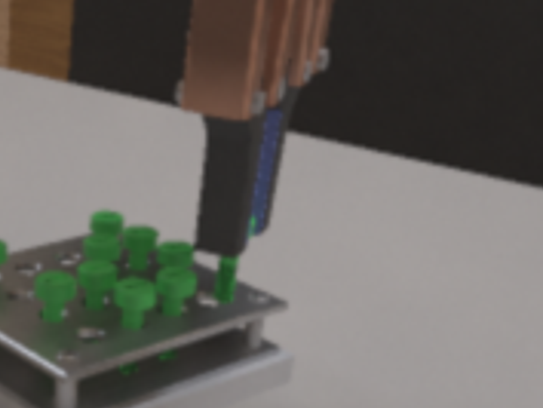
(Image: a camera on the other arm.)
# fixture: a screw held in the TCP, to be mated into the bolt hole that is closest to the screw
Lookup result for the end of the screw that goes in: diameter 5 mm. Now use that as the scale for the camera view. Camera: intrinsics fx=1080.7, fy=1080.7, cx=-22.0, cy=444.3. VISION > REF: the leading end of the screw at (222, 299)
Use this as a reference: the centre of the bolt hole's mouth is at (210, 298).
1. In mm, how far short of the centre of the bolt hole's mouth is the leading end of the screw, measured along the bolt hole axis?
0.3 mm
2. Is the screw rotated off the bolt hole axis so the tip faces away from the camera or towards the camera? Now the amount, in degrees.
Unclear from this view: probably between 8° towards and 31° away. A closer look or another angle would help.
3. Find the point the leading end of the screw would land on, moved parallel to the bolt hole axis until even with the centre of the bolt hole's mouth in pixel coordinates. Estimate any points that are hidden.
(222, 300)
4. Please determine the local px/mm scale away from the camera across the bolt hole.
1.5
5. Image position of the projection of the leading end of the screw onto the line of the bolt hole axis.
(210, 297)
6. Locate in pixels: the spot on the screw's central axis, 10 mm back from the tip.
(228, 262)
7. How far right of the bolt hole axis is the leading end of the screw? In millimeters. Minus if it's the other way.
3.1
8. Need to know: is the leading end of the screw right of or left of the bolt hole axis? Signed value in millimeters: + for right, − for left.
3.1
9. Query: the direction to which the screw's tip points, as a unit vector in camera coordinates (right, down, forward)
[0.00, 0.82, 0.57]
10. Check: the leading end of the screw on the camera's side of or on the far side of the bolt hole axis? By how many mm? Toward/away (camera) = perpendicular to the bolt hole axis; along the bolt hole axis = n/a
0.4 mm to the camera's side
